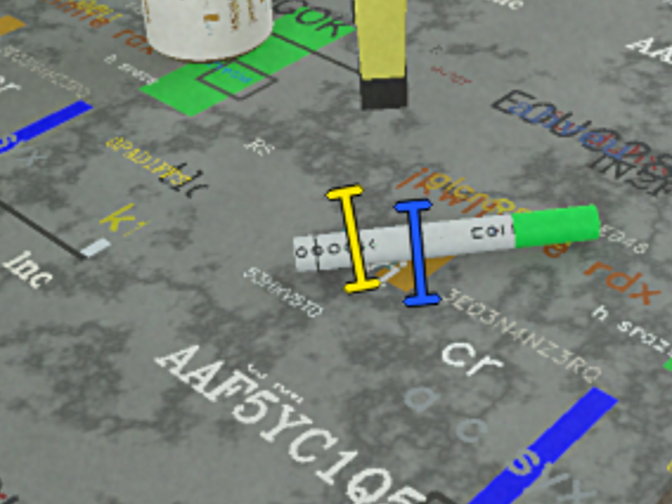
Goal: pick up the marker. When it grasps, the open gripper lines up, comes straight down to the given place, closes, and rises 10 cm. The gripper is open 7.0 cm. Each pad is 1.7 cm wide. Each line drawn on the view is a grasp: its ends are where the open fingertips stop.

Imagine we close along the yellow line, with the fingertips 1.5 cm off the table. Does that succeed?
No.
